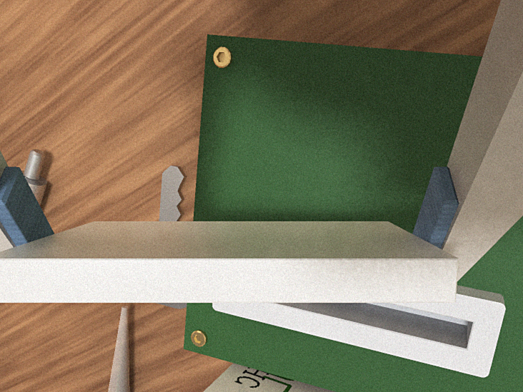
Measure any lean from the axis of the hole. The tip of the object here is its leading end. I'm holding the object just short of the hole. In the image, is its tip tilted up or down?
Down
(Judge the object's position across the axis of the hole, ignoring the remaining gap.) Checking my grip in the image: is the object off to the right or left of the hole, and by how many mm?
Left, 16.5 mm
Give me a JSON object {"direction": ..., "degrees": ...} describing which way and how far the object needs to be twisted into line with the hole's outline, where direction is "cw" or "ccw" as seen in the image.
{"direction": "cw", "degrees": 8}
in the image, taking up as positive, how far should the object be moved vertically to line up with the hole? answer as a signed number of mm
-22.9 mm
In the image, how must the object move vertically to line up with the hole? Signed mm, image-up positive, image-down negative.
-22.9 mm
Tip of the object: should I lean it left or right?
Right.
